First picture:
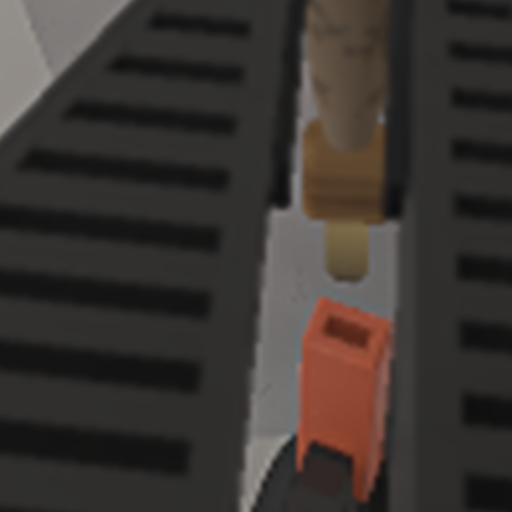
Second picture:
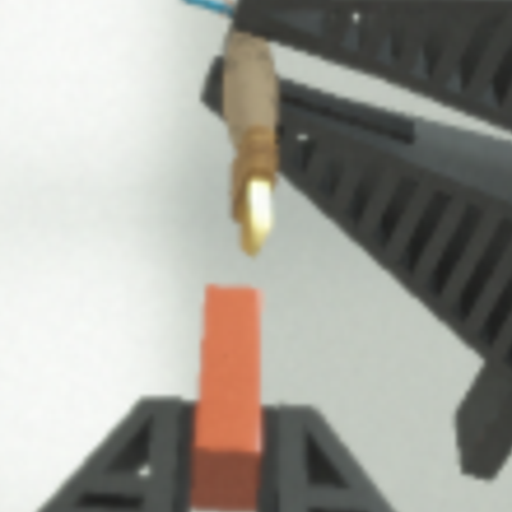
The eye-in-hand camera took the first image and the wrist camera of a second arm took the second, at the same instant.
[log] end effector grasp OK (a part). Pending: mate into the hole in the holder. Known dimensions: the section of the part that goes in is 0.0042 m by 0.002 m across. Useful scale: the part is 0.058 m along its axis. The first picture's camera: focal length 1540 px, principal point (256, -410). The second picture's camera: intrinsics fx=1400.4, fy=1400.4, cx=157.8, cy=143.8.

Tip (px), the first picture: (346, 278)
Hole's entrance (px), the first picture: (347, 330)
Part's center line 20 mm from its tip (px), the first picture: (349, 131)
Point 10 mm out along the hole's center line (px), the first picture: (352, 268)
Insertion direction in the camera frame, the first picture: [-0.01, 0.86, 0.50]
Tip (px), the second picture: (255, 251)
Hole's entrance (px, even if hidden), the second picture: (231, 314)
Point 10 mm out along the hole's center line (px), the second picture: (233, 257)
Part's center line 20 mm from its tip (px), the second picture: (252, 149)
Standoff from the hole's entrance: 11.6 mm
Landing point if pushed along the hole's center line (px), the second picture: (254, 317)
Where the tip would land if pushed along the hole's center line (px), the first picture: (342, 351)

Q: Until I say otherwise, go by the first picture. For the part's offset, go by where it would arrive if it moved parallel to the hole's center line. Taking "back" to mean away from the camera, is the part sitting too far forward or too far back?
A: too far forward

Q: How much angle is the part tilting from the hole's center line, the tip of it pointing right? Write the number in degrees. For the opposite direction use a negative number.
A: 1.9

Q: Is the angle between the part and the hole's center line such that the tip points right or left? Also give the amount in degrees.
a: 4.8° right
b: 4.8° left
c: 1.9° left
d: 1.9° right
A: d

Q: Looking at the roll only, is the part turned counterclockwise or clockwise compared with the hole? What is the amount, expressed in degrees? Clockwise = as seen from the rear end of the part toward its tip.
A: Unclear from this view: probably between 9.0° clockwise and 20.0° counterclockwise. I'd look again from closer, or from another side.

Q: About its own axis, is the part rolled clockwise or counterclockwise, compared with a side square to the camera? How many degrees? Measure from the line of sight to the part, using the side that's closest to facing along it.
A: Unclear from this view: probably between 30.0° clockwise and 3.0° counterclockwise. I'd look again from closer, or from another side.

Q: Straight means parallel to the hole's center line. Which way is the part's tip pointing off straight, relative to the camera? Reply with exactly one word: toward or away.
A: toward

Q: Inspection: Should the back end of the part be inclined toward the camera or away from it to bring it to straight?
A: The back end should be inclined 2.5° toward the camera.

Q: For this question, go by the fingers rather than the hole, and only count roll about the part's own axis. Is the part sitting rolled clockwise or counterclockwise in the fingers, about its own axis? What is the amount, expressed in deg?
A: Unclear from this view: probably between 20.0° clockwise and 9.0° counterclockwise. A closer look or another angle would help.
